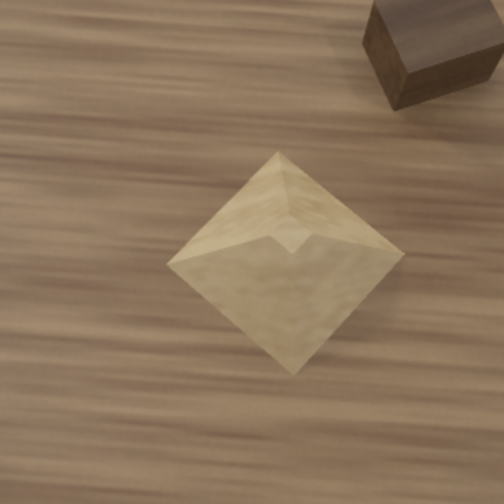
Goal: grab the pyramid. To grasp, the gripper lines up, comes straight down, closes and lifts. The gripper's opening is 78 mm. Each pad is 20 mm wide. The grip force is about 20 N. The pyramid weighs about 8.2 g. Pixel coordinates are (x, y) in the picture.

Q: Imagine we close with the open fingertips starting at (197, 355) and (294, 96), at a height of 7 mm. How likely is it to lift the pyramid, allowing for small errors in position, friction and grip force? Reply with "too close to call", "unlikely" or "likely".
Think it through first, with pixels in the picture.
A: Way in: clear.
The fingers overlap it by 10 mm from their tips.
They meet a corner or a slope.
That's too steep for friction to hold.
Answer: unlikely
